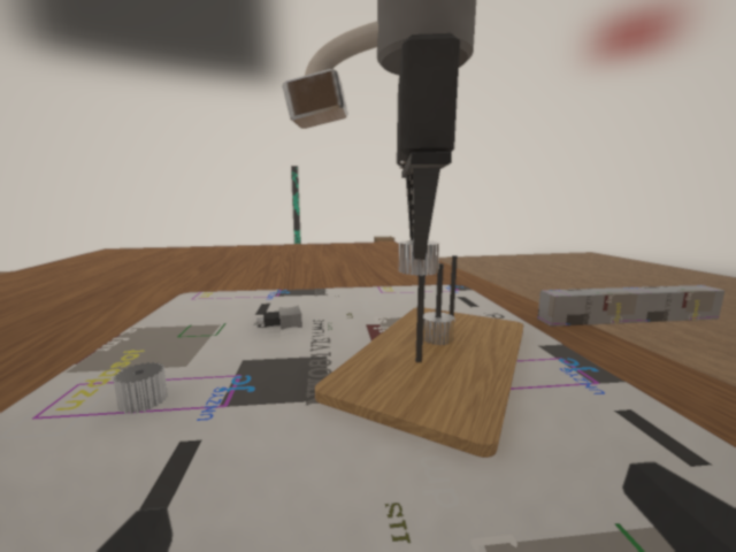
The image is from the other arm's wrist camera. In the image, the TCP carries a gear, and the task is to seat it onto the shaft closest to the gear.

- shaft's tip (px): (421, 274)
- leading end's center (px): (418, 271)
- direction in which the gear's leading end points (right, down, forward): [0.00, 0.98, 0.21]
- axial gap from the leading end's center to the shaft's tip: 3.3 mm
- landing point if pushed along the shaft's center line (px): (418, 275)
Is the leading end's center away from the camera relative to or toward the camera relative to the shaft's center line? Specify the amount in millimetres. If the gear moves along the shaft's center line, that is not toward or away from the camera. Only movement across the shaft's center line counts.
Hard to tell from this view: somewhere between 15.0 mm toward and 2.0 mm away. A closer look or another angle would help.
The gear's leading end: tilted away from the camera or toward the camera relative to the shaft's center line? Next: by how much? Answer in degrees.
0 deg
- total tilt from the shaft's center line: 0 deg
